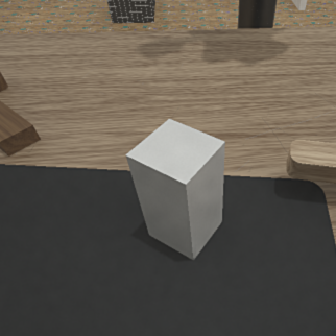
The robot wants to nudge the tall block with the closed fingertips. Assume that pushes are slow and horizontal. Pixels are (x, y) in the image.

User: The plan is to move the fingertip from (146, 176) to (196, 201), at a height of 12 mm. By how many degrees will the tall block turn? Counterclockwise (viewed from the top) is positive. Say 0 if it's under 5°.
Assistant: -52
